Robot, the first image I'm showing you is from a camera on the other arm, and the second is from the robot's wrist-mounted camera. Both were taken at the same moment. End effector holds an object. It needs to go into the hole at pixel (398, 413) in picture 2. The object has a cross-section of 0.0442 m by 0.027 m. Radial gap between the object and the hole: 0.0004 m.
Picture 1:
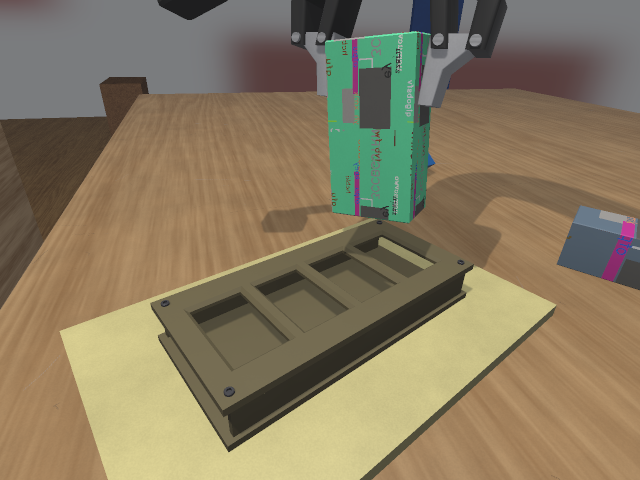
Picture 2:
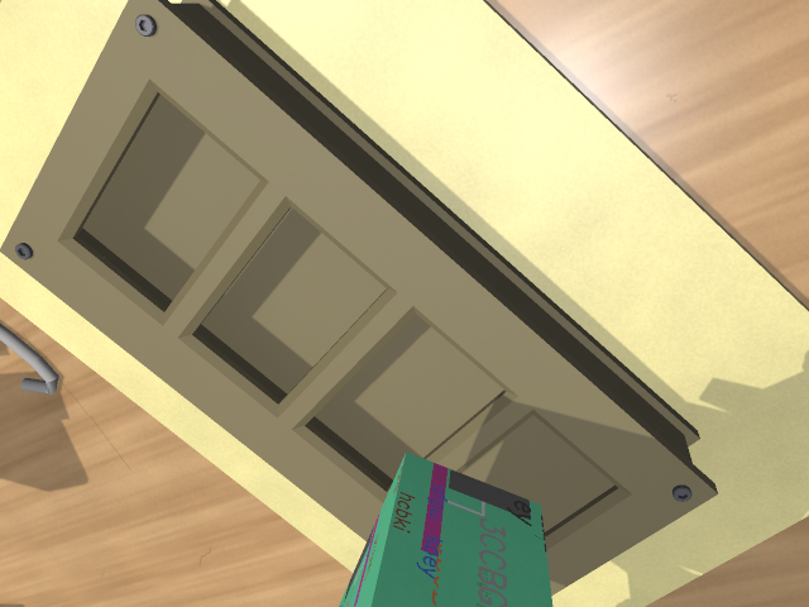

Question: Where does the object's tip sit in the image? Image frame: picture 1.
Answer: (378, 210)
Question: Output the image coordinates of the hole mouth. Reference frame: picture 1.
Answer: (351, 270)
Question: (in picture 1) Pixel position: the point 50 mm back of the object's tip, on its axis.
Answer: (379, 116)
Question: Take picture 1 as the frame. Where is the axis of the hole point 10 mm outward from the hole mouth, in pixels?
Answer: (352, 255)
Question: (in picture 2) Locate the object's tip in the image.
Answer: (431, 562)
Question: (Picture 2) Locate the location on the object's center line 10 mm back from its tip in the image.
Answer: (426, 600)
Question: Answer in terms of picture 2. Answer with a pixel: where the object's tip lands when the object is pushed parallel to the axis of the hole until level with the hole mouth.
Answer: (454, 459)
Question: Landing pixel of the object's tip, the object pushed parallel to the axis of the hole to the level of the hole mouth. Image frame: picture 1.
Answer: (373, 260)
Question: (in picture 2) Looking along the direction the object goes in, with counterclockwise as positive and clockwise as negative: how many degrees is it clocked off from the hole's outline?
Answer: 20°
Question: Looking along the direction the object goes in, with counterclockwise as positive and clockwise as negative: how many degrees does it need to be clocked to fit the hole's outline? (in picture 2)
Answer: -20°
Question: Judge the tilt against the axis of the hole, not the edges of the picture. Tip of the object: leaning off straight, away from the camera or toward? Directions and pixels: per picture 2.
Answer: Away
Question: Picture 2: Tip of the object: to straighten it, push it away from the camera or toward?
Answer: Toward
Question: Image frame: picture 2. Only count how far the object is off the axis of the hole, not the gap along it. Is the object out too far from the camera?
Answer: Yes
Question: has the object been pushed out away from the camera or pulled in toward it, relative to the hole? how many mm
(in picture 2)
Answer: pushed out away from the camera, 8.0 mm
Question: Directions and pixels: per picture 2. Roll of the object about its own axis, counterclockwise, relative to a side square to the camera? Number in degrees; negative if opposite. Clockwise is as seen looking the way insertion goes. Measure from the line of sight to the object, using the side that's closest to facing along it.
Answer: -15
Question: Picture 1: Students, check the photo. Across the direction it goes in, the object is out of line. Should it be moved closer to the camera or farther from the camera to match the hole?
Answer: Closer
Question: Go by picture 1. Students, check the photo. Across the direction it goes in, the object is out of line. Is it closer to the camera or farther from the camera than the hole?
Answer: Farther
